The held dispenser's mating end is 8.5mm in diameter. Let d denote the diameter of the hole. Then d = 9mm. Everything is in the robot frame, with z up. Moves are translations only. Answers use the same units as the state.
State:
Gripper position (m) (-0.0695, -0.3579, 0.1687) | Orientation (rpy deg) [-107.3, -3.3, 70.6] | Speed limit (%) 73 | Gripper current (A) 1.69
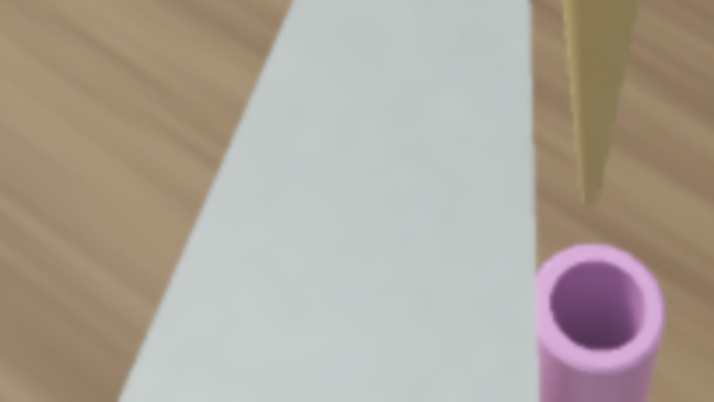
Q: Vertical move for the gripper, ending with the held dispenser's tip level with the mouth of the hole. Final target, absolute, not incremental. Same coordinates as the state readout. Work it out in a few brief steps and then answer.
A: Now at (-0.0695, -0.3579, 0.1687)
Move by (0.0000, 0.0000, -0.0038)
x: -0.0695 + 0.0000 = -0.0695
y: -0.3579 + 0.0000 = -0.3579
z: 0.1687 - 0.0038 = 0.1649
=> (-0.0695, -0.3579, 0.1649)

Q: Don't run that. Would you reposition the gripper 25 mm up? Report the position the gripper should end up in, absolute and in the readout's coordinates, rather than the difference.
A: (-0.0695, -0.3579, 0.1937)
